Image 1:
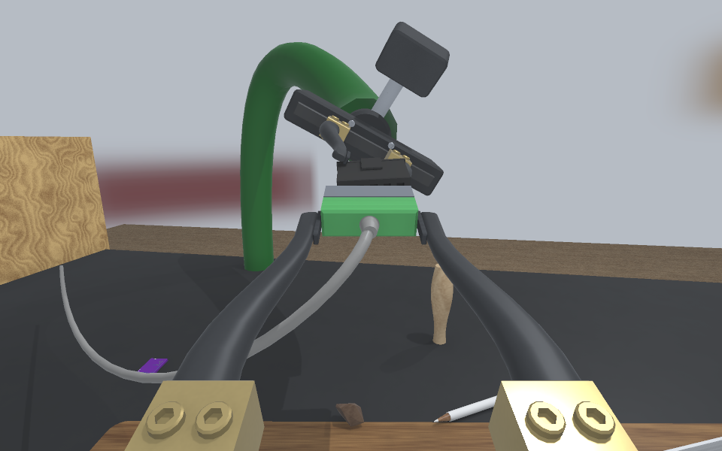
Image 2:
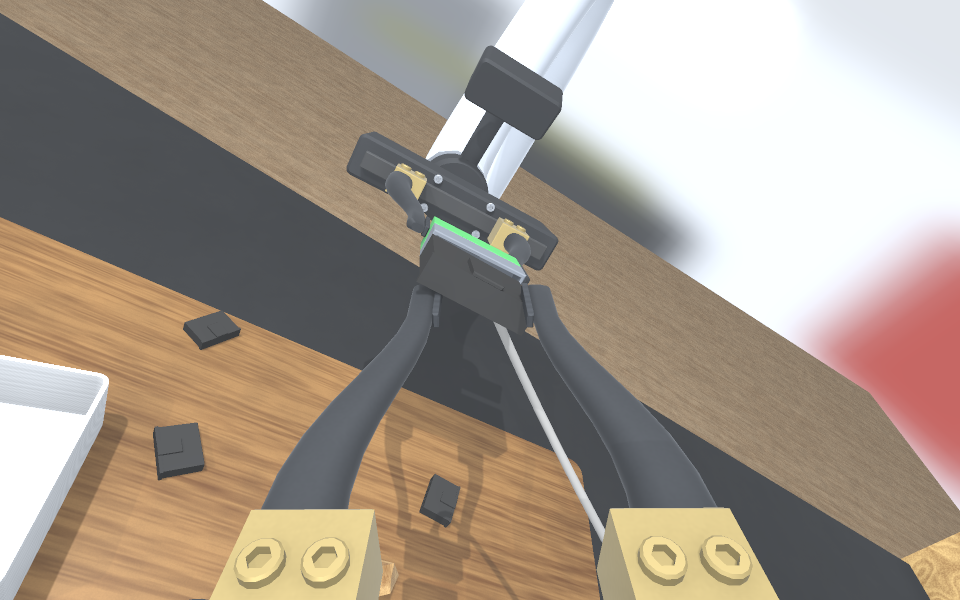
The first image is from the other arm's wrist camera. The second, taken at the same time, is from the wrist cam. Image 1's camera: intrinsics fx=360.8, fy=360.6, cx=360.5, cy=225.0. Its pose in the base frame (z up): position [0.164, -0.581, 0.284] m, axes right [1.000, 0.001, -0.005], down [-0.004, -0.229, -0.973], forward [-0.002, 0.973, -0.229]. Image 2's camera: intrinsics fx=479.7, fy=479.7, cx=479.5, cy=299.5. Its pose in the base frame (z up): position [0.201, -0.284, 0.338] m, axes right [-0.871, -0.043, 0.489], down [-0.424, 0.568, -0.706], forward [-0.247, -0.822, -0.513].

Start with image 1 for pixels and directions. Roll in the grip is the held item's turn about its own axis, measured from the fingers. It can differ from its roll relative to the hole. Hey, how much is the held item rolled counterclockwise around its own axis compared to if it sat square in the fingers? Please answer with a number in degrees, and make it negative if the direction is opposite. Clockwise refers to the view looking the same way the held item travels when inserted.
-30.7
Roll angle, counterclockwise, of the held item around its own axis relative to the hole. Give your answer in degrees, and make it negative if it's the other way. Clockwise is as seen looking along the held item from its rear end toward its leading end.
-2.6
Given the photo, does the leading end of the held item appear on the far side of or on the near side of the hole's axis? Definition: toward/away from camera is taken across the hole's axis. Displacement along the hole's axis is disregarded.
Near side
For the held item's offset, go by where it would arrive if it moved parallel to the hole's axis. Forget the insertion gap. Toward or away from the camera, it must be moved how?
Away from the camera
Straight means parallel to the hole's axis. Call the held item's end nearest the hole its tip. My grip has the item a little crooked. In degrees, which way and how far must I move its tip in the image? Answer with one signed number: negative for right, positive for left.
1.6°
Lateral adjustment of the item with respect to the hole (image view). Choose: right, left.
Left
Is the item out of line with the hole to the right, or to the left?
right
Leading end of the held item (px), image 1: (373, 187)
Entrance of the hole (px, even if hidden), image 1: (368, 197)
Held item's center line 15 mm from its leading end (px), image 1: (372, 175)
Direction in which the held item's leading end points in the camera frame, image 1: [0.03, 0.48, -0.87]
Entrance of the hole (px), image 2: (473, 267)
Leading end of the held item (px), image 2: (470, 268)
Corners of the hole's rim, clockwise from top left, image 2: (436, 234), (521, 277), (508, 298), (424, 257)
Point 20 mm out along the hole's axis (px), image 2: (479, 286)
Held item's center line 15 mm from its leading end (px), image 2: (475, 284)
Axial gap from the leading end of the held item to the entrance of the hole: 0.0084 m
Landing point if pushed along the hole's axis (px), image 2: (468, 261)
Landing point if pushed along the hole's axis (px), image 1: (374, 195)
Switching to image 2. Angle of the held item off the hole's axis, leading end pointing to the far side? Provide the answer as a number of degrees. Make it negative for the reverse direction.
-1.2
